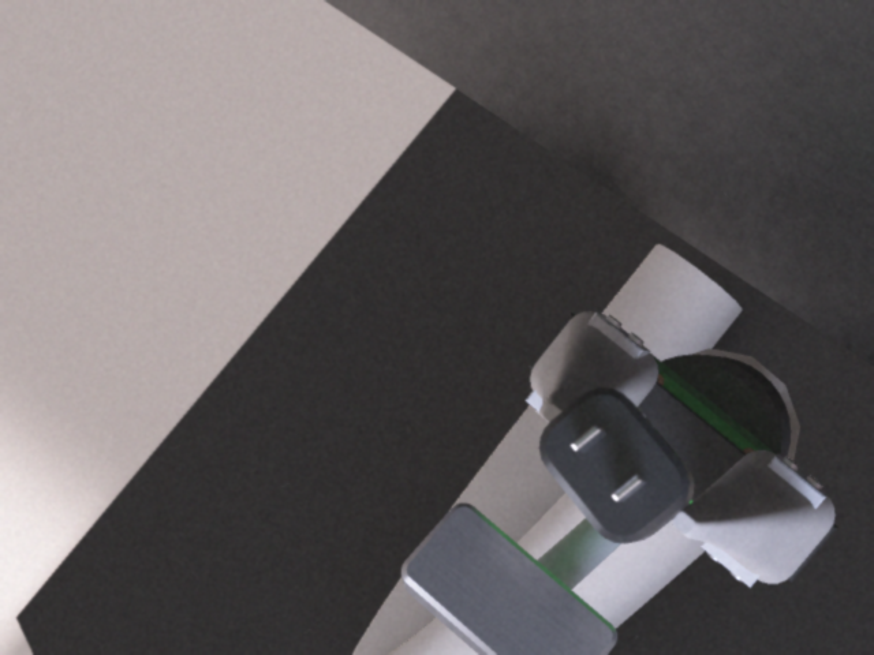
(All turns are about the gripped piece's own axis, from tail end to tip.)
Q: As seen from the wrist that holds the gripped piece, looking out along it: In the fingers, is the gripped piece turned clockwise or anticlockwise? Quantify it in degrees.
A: 11.4° anticlockwise

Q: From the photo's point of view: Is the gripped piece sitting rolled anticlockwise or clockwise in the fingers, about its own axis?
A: clockwise

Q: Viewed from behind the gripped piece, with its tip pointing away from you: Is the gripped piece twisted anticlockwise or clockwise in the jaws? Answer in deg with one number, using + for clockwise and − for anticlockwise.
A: -11.4

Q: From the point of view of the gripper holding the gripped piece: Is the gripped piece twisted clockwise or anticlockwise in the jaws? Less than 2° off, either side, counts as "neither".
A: anticlockwise
